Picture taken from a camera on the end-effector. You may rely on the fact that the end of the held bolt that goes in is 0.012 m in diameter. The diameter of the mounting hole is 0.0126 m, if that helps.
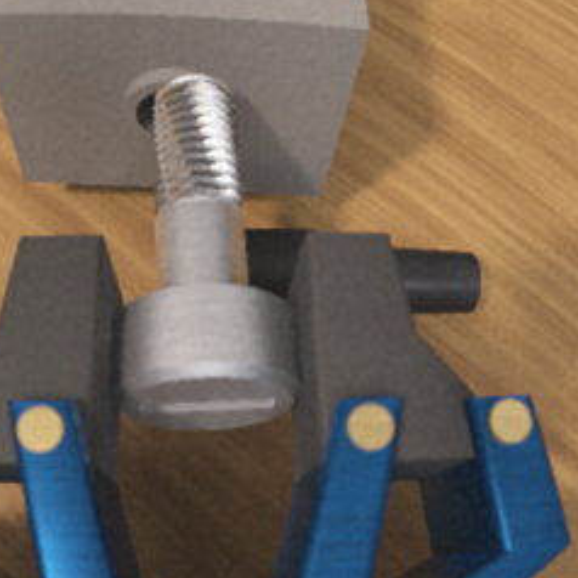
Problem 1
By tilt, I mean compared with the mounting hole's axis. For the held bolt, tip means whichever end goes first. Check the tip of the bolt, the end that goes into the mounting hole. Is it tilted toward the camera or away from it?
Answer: Away from it

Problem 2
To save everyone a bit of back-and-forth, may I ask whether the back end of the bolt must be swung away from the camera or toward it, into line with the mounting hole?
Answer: Away

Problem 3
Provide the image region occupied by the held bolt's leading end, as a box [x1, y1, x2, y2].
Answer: [155, 72, 232, 123]

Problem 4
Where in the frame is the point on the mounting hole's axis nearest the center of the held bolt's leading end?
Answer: (175, 119)

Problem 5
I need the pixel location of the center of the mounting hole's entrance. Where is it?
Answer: (176, 115)

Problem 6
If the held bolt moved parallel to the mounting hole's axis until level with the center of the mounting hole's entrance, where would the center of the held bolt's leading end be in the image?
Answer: (194, 95)

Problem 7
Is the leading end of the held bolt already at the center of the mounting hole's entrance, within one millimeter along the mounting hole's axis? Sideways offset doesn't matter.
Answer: yes

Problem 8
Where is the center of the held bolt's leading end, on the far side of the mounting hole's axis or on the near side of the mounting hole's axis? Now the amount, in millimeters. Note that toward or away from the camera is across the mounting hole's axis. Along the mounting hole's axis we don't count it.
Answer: 5 mm to the near side

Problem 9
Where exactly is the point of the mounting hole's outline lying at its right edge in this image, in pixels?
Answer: (216, 119)

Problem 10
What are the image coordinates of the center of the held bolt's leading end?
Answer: (194, 99)

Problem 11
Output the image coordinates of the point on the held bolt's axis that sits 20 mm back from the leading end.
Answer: (199, 211)

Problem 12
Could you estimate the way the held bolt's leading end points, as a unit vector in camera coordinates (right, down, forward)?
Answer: [-0.03, -0.90, 0.43]

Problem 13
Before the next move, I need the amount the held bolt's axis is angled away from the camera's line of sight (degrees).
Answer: 48.4

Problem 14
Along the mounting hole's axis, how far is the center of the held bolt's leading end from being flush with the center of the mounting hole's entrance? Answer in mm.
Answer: 1 mm

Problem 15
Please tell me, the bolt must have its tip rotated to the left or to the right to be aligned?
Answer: To the right.

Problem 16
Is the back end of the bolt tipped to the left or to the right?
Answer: right
